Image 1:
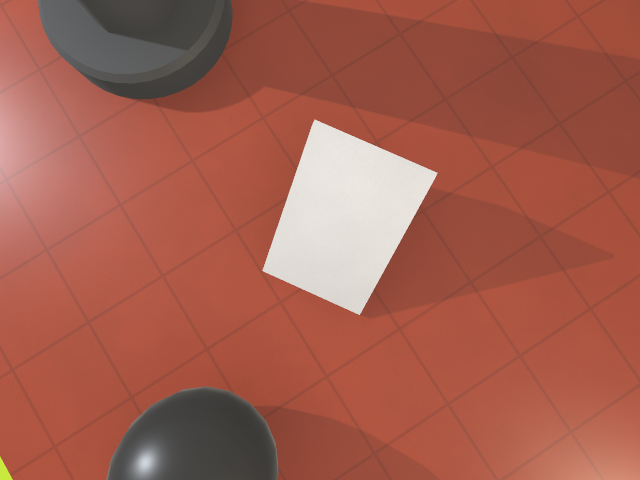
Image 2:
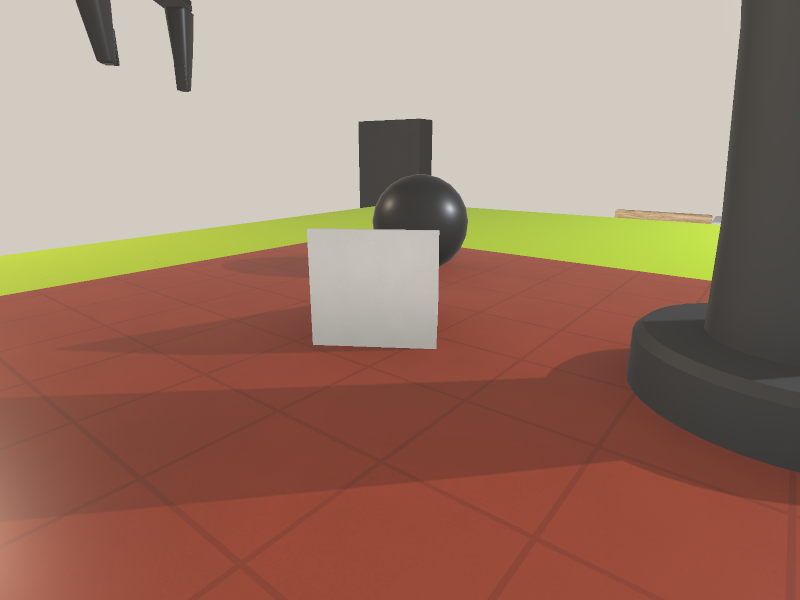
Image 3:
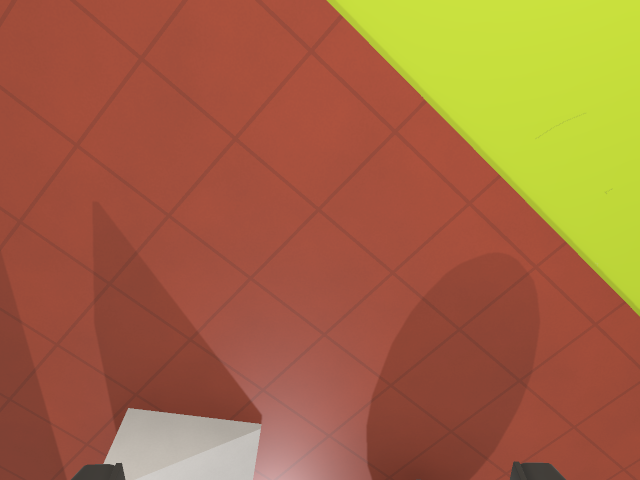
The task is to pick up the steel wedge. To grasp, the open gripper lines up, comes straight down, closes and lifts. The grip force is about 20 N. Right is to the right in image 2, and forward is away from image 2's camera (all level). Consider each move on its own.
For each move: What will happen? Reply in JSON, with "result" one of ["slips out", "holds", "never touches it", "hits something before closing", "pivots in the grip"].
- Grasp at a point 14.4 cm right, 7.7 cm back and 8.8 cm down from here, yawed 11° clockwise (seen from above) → {"result": "slips out"}
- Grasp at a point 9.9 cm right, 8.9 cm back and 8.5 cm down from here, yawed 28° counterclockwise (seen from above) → {"result": "slips out"}
